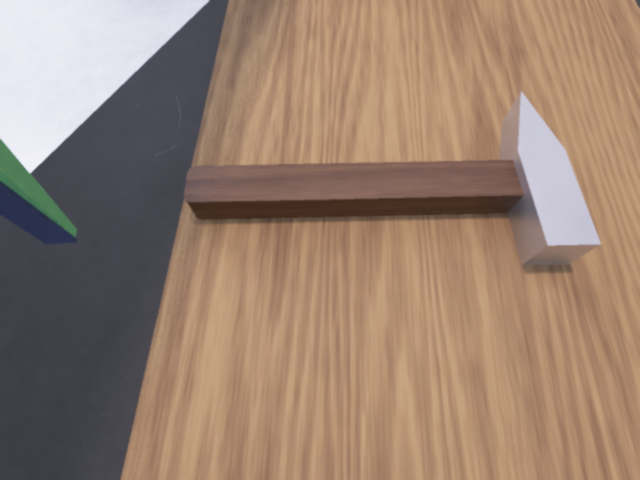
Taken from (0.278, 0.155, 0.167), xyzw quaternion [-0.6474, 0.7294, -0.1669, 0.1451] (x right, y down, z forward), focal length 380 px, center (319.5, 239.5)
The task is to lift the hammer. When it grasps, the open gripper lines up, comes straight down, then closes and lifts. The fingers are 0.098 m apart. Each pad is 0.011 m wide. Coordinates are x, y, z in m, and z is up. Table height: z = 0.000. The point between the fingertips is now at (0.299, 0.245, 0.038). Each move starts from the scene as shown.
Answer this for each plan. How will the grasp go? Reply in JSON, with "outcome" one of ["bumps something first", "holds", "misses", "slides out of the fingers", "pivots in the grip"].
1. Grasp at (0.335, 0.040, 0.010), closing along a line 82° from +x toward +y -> {"outcome": "holds"}
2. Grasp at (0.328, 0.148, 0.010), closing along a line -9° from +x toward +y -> {"outcome": "bumps something first"}
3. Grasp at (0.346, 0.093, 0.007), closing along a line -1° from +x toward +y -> {"outcome": "pivots in the grip"}
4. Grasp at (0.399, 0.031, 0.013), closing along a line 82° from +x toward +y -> {"outcome": "holds"}
